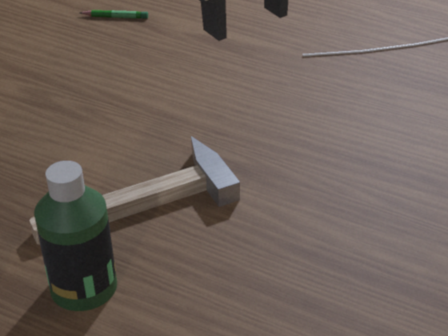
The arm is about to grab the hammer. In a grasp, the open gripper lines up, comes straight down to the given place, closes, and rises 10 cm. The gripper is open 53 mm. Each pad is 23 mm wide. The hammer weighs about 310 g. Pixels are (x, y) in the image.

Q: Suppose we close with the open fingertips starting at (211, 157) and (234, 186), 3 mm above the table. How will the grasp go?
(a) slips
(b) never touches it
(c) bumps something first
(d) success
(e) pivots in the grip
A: c
